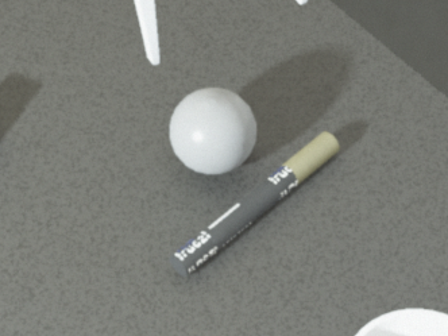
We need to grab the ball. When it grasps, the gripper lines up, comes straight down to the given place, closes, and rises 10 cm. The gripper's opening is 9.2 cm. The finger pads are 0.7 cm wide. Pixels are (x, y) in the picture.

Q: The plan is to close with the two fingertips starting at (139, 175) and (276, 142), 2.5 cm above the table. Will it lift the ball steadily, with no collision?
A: No.
